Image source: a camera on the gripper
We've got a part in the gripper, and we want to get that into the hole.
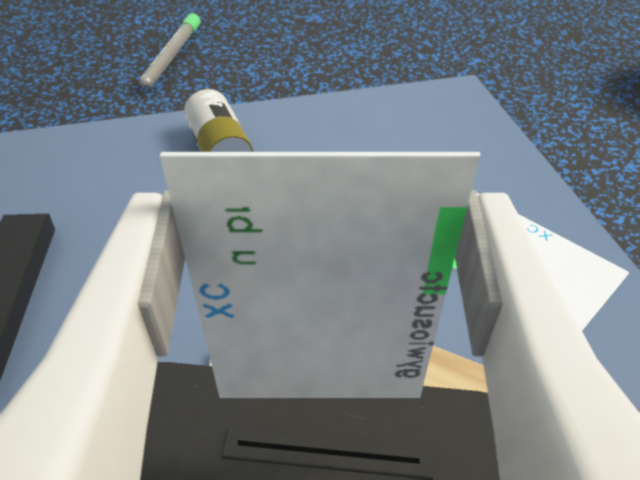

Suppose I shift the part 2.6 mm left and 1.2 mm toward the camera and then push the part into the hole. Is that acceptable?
Not yet. That move goes the wrong way. Swing the part's tail end 5° away from the camera, pivoting on its tip. Roll it 6° clockwise, as seen from its tail end. Move the part 2.6 mm right and 1.2 mm toward the camera. Then push it straight in.

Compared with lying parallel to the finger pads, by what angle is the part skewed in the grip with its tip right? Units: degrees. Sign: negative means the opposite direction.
0
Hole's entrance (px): (327, 451)
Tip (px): (319, 396)
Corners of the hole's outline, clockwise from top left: (239, 440), (418, 458), (418, 463), (238, 445)
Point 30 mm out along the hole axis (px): (329, 396)
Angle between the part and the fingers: 90°
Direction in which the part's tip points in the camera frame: [0.00, 0.66, 0.75]
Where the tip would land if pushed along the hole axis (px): (319, 447)
